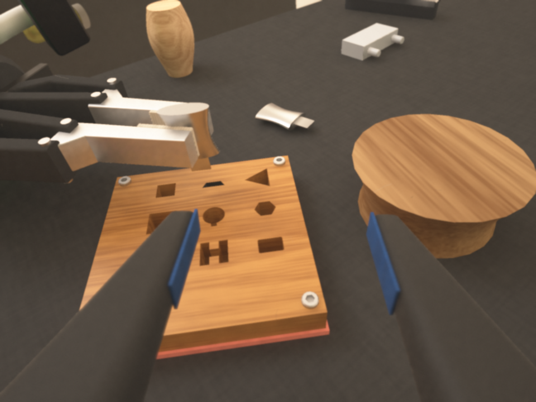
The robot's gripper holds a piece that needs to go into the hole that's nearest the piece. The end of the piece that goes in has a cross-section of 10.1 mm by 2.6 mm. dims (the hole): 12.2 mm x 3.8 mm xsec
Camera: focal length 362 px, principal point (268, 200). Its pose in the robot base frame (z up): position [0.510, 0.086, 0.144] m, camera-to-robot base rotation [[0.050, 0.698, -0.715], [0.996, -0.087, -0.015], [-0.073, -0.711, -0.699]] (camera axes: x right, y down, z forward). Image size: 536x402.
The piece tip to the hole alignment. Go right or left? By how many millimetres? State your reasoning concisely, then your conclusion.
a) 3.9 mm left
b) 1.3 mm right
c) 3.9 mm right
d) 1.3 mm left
Lower end at (201, 168), hole at (213, 184)
Gap along the axis ≈ 11.6 mm
Pushed straight in, it lands at (206, 185)
Its miss has a component of 7.4 px left
Scale that way ≈ 1.89 px/mm
Offset = 7.4 / 1.89 = 3.9 mm
Answer: c
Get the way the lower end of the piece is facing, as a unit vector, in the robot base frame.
[-0.19, -0.01, -0.98]
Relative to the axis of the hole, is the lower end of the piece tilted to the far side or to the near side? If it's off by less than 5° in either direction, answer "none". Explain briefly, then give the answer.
Lower end at (201, 168)
30 mm back along its center line: (187, 125)
If it were straight, that would be at (188, 117)
The difference has a component of 6.4 px to the near side
At about 1.16 px/mm, that's 6.4 / 1.16 = 5.5 mm
Its top leans asin(5.5 / 30) = 11° that way, so its lower end points to the far side
Answer: far side
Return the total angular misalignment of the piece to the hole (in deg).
11°
